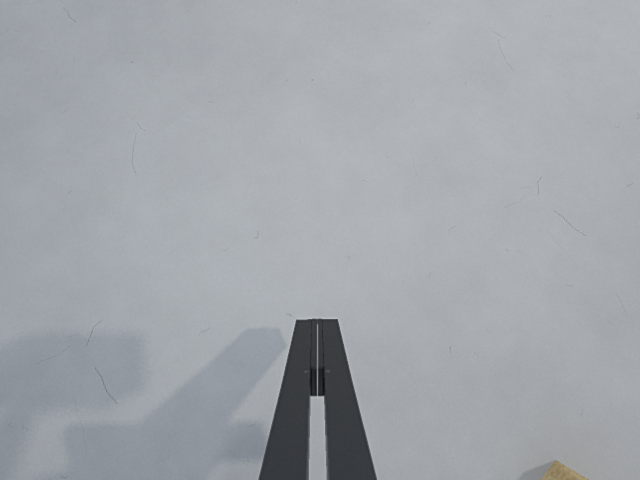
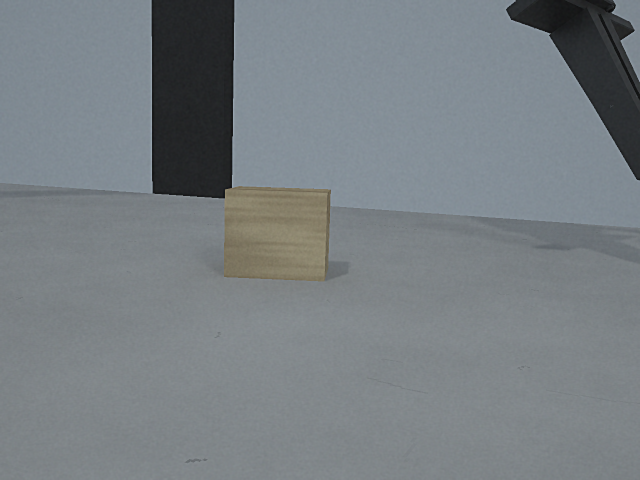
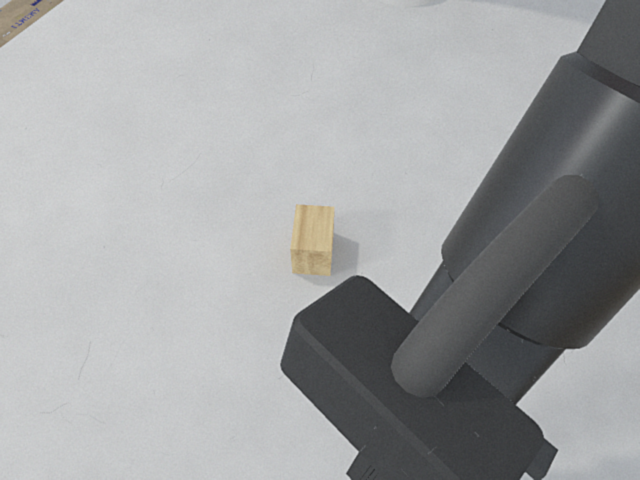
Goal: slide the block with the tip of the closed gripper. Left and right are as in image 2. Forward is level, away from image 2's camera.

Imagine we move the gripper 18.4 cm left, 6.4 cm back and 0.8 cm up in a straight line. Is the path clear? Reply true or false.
true
